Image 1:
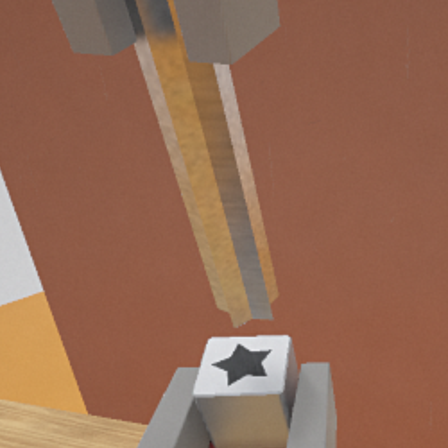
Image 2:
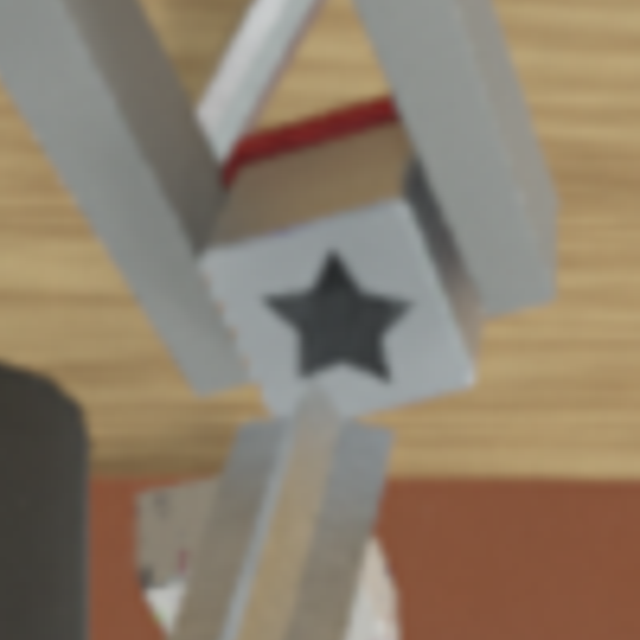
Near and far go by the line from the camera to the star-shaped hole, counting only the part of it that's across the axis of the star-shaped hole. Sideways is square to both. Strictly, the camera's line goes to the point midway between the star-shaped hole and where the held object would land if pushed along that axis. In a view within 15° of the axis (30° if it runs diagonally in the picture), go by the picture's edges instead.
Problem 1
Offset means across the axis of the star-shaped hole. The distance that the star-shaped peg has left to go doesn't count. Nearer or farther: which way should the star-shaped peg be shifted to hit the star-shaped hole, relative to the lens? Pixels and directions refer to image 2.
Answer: Nearer
